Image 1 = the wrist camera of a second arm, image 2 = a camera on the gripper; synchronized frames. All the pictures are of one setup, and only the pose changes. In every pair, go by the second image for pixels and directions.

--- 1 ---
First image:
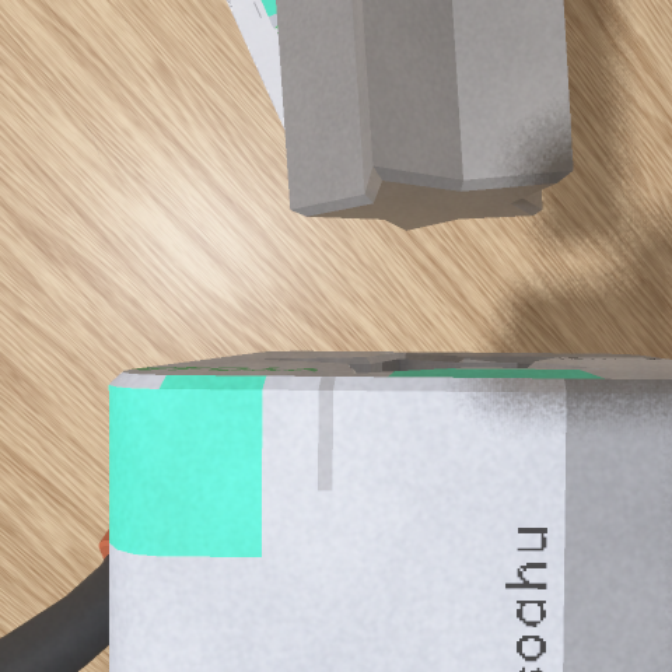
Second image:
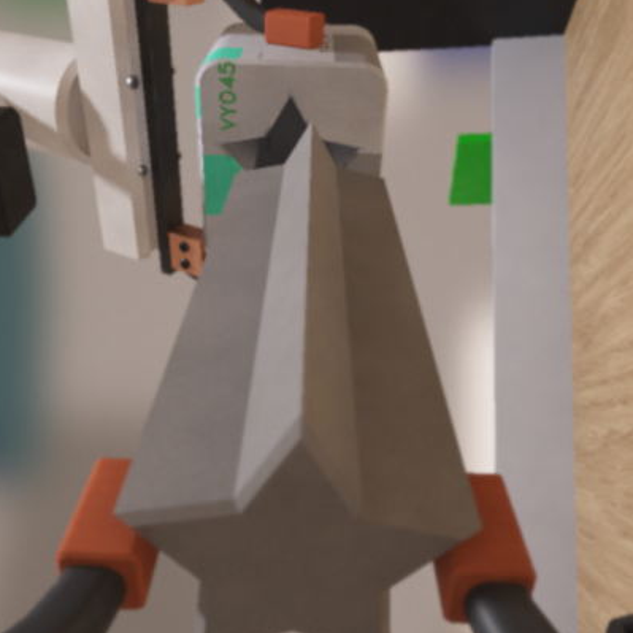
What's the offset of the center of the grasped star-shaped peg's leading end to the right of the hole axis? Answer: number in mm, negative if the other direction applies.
6.7
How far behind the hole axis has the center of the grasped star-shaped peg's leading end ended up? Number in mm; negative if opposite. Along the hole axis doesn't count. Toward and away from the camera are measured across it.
-0.5
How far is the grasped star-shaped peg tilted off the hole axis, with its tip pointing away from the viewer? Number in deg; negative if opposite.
4
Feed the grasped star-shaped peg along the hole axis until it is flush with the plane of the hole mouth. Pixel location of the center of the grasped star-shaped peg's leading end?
[309, 169]

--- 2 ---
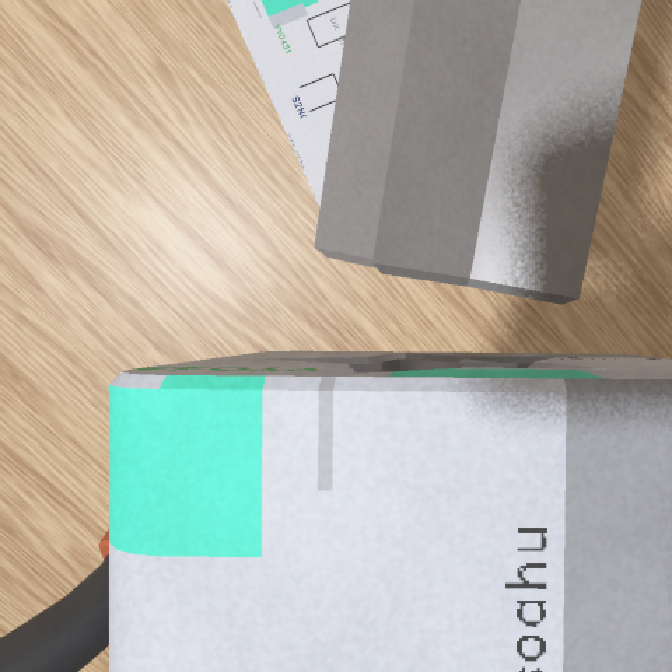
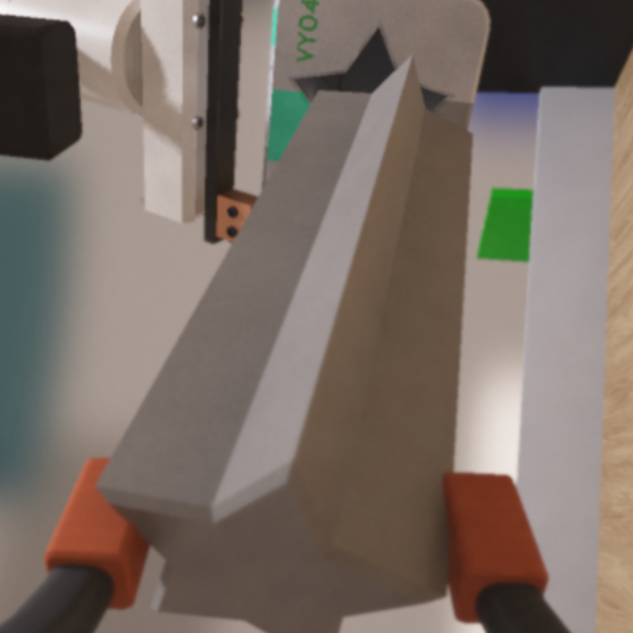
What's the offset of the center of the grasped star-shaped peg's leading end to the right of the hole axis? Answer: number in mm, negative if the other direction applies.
6.3
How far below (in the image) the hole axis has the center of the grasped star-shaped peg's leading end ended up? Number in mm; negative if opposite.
2.7
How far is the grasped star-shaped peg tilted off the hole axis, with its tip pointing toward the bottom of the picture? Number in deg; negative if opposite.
-9
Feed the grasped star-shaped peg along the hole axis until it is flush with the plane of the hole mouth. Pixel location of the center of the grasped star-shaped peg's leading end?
[387, 124]

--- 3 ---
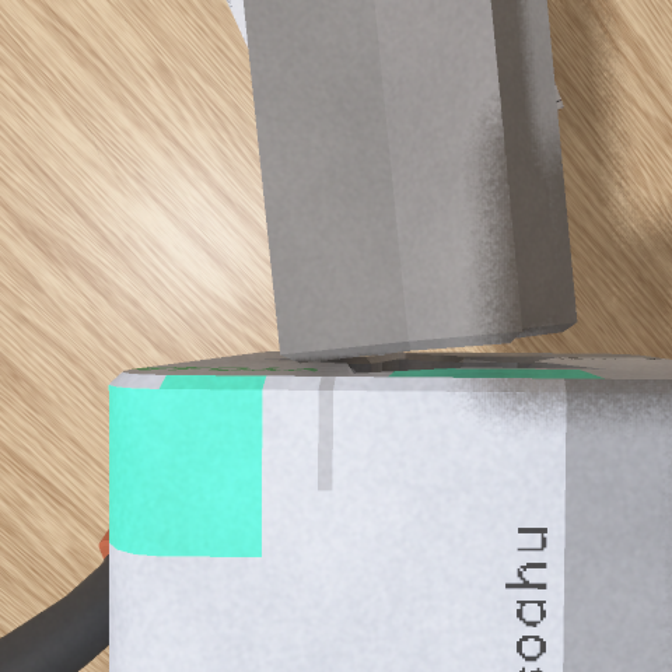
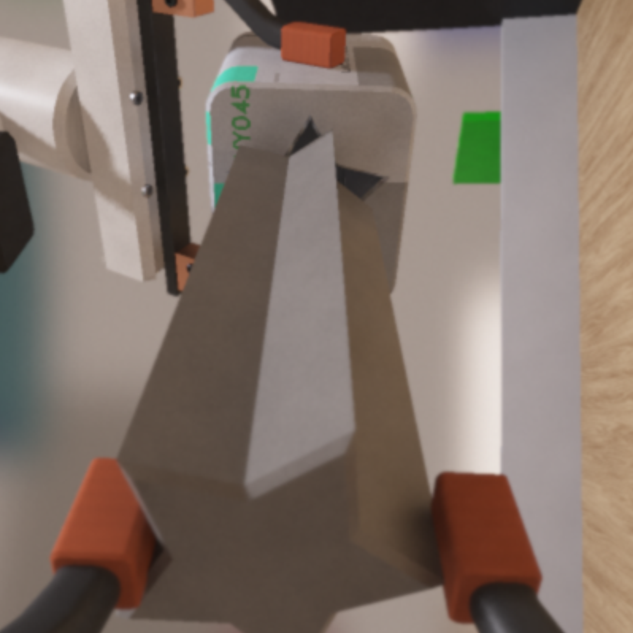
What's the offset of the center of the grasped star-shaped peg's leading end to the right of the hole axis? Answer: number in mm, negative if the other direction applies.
-3.0
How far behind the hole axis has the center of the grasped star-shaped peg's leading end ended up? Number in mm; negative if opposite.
-1.4
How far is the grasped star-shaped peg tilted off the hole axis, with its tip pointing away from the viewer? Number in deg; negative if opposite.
6
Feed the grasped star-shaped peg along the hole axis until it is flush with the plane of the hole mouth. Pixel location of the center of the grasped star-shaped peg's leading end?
[297, 193]

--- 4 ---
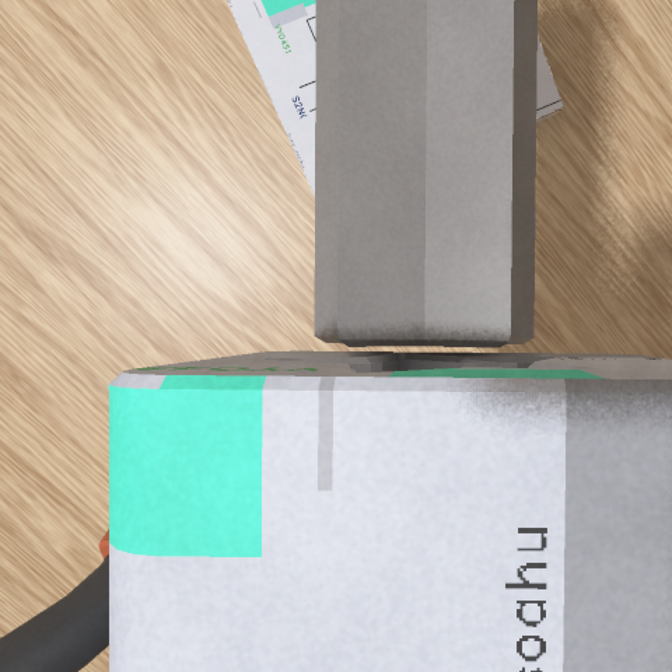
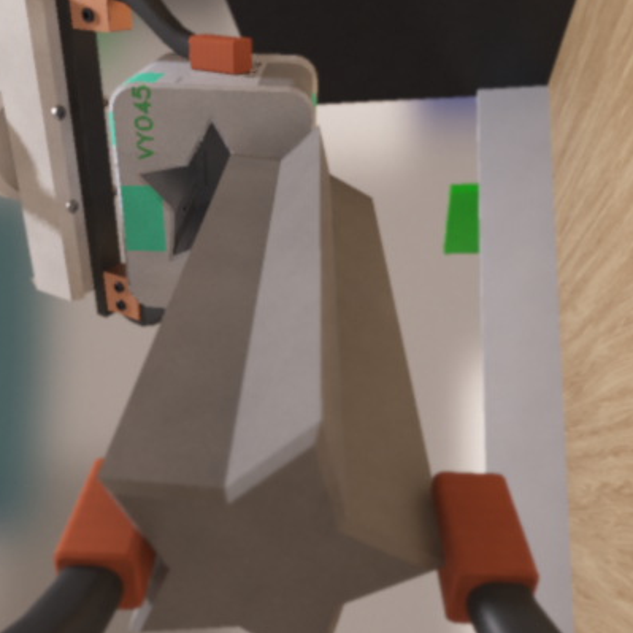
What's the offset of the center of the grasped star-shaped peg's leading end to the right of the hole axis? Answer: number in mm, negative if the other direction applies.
23.1
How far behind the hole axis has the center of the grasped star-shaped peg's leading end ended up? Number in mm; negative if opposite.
-8.5
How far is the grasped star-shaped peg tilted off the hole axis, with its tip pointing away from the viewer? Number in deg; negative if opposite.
0
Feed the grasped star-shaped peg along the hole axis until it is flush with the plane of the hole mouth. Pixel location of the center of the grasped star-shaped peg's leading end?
[295, 195]

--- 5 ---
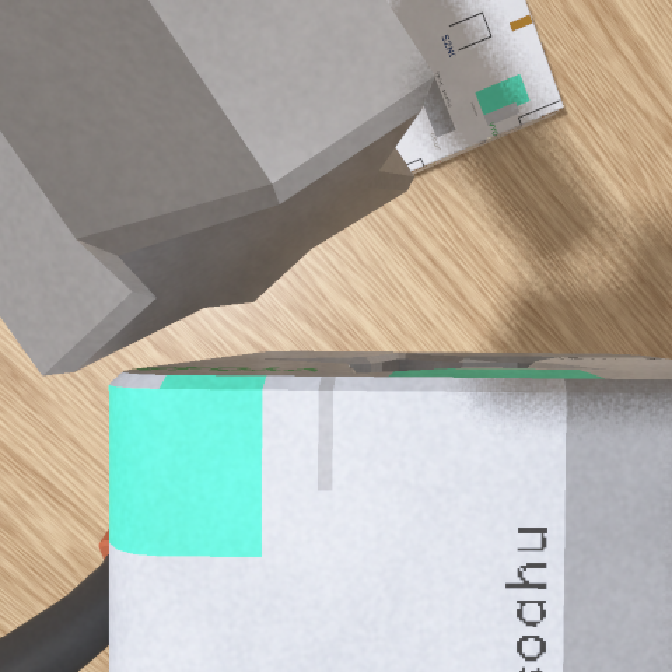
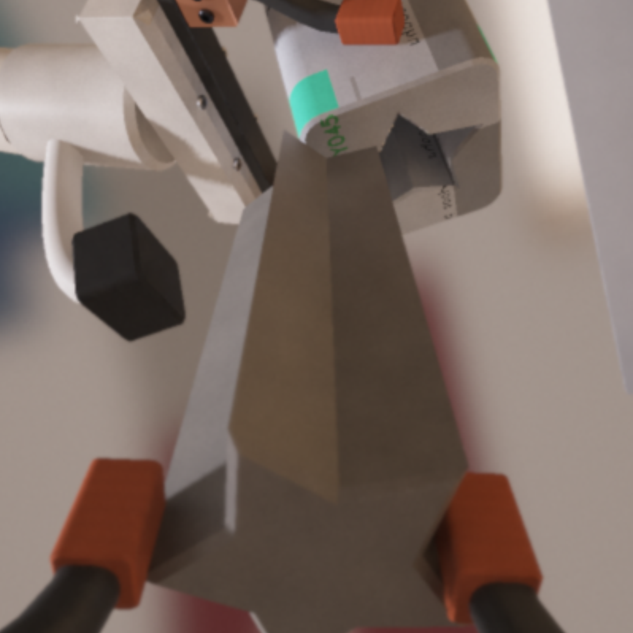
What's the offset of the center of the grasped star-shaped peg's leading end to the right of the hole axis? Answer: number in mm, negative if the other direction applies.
-29.1
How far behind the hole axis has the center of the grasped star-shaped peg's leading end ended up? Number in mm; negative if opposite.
-15.3
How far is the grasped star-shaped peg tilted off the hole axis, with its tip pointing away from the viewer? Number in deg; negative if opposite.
34
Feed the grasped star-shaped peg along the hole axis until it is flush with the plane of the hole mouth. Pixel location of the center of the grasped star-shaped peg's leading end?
[310, 167]

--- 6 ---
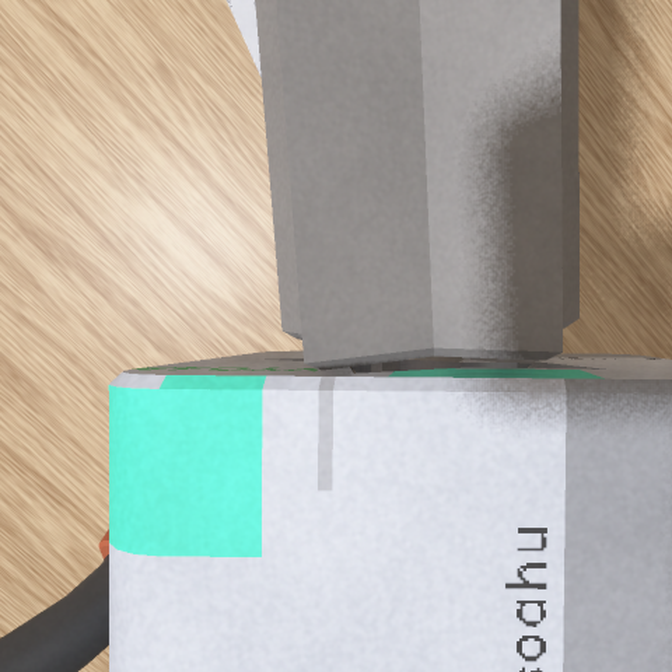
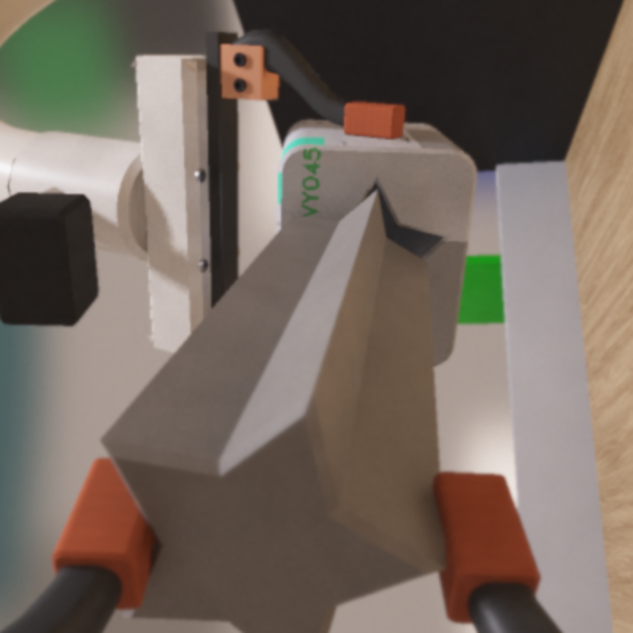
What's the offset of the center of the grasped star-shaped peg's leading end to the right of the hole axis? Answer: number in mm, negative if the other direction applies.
-5.4
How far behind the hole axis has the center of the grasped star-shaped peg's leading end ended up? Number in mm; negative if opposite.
-1.8
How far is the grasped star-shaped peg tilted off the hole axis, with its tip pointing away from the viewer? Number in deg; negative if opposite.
5
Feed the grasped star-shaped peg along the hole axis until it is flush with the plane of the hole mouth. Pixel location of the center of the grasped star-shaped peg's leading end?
[351, 256]
